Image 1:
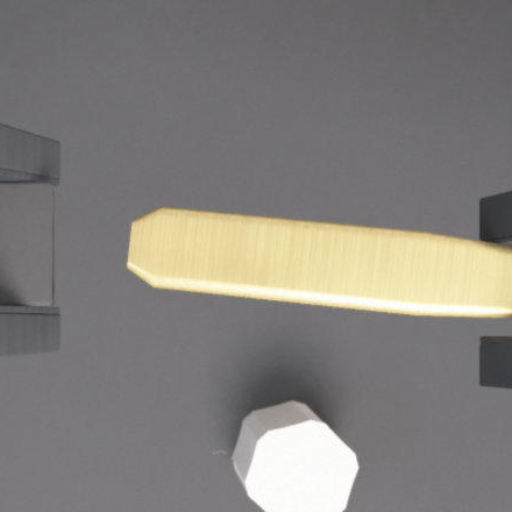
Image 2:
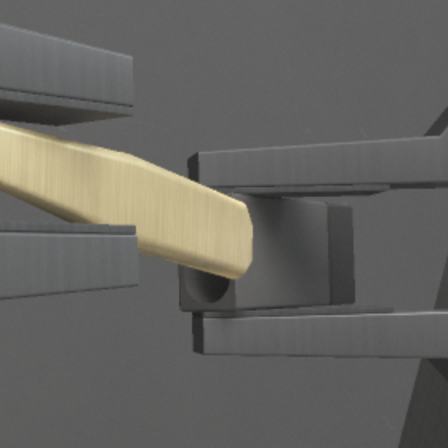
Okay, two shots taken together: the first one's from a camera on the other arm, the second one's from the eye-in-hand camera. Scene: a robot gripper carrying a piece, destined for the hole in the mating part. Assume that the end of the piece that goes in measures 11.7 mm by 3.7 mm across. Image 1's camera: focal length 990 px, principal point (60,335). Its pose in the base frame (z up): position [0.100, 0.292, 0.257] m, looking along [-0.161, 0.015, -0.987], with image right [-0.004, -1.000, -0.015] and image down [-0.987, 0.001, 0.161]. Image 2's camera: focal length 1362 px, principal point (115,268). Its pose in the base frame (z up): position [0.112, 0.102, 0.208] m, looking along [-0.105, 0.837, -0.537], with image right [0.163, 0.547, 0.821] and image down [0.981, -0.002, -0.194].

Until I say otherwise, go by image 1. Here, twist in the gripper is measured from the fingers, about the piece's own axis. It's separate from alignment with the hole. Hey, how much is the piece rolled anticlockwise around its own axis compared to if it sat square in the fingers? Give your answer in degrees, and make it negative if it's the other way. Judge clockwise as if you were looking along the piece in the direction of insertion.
-1
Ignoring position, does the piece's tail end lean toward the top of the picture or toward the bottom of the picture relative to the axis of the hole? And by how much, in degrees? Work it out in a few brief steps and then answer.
Leading end at (130,243)
50 mm back along its center line: (493,280)
If it were straight, that would be at (482,242)
The difference has a component of 36.9 px toward the bottom of the picture
At about 7.19 px/mm, that's 36.9 / 7.19 = 5.1 mm
Its tail end leans asin(5.1 / 50) = 6° that way, so its leading end points toward the top of the picture
Answer: 6° down
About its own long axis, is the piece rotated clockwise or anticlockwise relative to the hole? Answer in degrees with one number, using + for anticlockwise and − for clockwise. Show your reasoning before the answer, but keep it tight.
Across its leading end, its midline runs from (127,268) to (133,219)
Matched to the hole, that would run from (127,268) to (133,219)
So it's rolled about 0°
Answer: 0
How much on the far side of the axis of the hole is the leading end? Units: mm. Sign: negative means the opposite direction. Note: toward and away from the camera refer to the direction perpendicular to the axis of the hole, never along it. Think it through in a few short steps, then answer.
Image 1: leading end at (130,243), hole at (53,246)
Image 2: leading end at (245,243), hole at (206,253)
Let g be the gap along the axis, d the offset away from image 1's camera, and s the offset downward in image 1
s ≈ -0.4 mm
In image 1 it looks 11.1 mm out along the axis: 1.0 g + 0.03 d = 11.1
In image 2 it looks -5.8 mm out along the axis: 0.48 g + 0.87 d + 0.13 s = -5.8
Solving: g = 11.5 mm, d = -12.9 mm
Answer: -12.9
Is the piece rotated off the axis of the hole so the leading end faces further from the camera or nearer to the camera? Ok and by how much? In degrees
6° further
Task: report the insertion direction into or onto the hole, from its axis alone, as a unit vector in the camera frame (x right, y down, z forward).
[-1.00, 0.00, 0.02]
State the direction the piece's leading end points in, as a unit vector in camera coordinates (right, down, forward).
[-0.99, -0.11, 0.12]
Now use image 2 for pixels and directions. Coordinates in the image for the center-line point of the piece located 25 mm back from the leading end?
(176,219)
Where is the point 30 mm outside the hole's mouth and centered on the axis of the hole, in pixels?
(105,251)
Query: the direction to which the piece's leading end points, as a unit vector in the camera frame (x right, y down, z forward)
[0.45, 0.12, 0.88]
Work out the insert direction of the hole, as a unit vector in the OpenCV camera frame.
[0.54, 0.00, 0.84]
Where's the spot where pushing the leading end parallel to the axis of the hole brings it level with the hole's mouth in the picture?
(278,244)
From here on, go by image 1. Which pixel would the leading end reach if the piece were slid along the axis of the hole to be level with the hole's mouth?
(50,243)
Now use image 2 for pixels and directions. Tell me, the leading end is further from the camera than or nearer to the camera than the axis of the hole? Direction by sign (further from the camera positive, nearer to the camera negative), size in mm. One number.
-13.0
